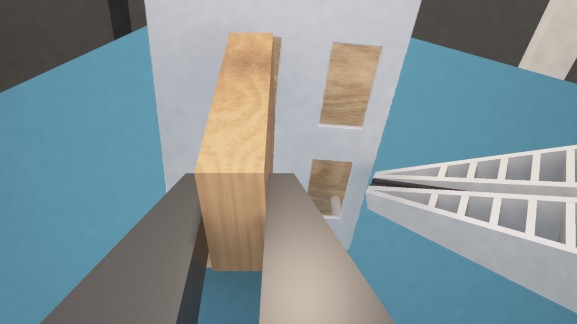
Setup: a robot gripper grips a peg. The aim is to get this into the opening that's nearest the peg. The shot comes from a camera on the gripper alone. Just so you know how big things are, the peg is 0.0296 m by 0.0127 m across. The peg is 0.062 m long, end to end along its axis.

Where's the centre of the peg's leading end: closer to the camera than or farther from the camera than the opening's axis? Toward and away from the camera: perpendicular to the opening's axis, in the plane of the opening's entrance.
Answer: Closer

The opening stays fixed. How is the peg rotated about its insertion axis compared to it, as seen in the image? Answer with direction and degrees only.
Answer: counterclockwise 5.5 degrees

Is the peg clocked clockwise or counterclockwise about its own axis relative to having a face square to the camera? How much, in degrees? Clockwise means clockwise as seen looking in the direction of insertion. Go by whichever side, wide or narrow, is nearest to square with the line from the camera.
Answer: Counterclockwise, 9.2°

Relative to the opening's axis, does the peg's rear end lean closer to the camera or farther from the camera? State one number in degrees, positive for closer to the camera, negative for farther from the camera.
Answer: 0.0

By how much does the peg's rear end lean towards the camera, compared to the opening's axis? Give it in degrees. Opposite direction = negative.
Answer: 0.0

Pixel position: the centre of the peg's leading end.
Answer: [254, 77]

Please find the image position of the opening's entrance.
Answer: [253, 81]

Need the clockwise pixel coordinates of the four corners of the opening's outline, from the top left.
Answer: [230, 33], [281, 38], [273, 121], [229, 118]

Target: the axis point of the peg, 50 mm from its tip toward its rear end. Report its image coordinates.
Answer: [240, 186]

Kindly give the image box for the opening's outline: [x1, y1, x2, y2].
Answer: [229, 33, 281, 121]

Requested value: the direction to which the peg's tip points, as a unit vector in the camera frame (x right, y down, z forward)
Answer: [0.00, -0.64, 0.77]

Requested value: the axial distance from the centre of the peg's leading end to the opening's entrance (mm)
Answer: 16.0 mm

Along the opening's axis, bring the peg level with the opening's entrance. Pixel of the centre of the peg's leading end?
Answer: [256, 54]

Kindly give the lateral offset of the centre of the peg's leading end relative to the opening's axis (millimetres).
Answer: 10.3 mm
